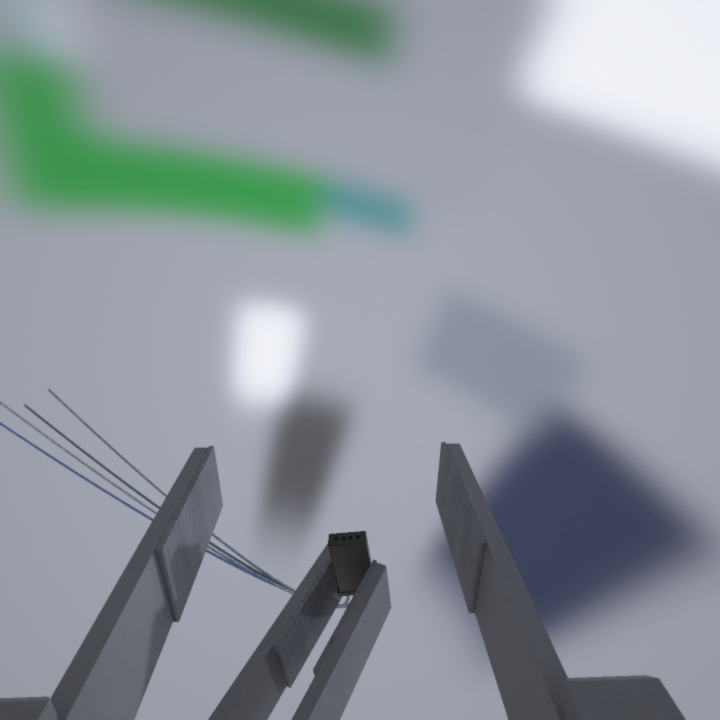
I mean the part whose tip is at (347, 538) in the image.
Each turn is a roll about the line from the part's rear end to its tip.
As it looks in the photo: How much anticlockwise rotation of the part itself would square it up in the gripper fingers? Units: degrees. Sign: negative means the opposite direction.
-28
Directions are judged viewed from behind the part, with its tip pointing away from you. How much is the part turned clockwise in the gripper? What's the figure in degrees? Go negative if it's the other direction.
28
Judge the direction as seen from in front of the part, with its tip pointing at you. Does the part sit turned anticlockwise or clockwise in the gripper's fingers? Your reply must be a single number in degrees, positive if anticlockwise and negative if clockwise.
28
